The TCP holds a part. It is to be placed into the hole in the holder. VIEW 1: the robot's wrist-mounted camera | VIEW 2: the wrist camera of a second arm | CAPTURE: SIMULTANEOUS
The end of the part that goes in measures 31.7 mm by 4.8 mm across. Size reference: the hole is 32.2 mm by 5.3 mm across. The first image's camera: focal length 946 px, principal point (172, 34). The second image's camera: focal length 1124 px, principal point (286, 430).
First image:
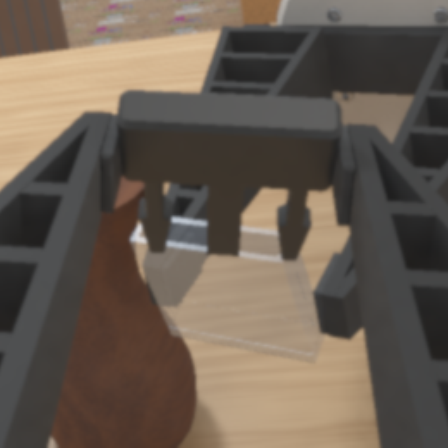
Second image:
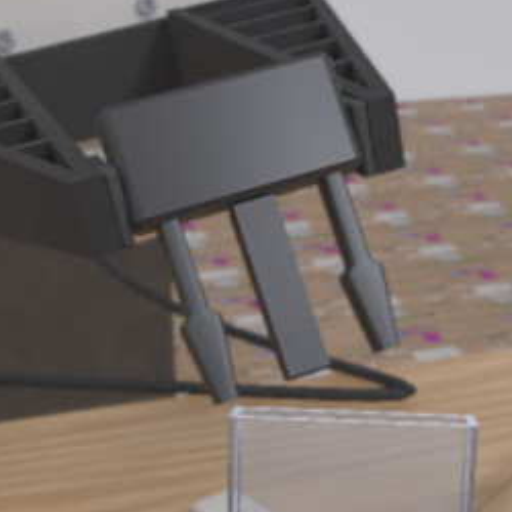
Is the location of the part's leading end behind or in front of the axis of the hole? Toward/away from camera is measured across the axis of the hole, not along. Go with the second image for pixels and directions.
behind
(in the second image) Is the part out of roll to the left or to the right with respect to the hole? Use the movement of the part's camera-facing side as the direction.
right
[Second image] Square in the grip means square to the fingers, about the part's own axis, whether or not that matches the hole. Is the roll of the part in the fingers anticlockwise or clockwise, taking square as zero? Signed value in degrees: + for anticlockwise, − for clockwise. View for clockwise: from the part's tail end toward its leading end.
0
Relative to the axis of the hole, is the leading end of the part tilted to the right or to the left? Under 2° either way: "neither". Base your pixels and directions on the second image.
right
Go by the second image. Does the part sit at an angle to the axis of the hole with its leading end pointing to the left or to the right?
right
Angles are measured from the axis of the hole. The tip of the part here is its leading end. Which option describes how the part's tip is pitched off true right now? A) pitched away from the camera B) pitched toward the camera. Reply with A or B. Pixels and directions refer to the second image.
B
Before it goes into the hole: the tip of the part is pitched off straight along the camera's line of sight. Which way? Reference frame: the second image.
Toward the lens
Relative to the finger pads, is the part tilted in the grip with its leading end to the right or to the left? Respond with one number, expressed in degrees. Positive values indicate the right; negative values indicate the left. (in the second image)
0
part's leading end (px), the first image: (223, 245)
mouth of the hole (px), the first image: (209, 236)
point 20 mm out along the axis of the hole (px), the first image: (182, 164)
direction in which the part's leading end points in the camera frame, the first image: [0.02, 0.65, 0.76]
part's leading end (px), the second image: (307, 375)
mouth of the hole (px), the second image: (352, 416)
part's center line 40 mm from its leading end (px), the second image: (220, 113)
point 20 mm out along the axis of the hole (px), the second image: (358, 274)
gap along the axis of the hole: 5 mm
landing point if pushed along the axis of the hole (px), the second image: (306, 407)
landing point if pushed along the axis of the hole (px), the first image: (229, 262)
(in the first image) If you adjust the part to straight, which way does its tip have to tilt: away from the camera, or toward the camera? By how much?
Toward the camera, 20 degrees
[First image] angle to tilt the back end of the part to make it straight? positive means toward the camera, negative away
-20°
